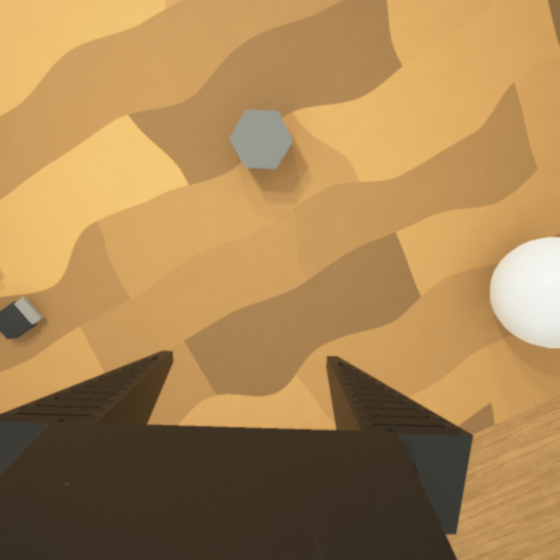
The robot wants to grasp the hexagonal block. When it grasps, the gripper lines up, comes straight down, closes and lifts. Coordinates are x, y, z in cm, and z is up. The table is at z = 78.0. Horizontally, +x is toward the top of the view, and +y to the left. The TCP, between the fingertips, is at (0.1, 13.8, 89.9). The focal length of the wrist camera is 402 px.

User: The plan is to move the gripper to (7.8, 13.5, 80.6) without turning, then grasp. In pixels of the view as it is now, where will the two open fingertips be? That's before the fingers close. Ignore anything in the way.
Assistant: (210, 165) and (317, 169)

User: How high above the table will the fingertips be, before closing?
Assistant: 2.6 cm

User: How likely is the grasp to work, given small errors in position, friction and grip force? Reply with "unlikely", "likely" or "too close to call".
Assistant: unlikely
